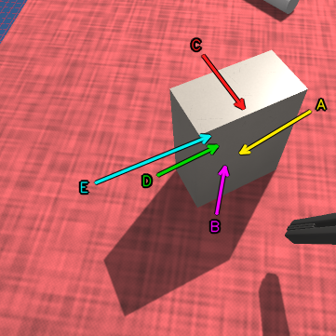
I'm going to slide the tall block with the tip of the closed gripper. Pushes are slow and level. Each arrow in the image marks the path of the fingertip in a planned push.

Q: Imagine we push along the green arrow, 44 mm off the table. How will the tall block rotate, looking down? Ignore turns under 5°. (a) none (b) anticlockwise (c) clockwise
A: b
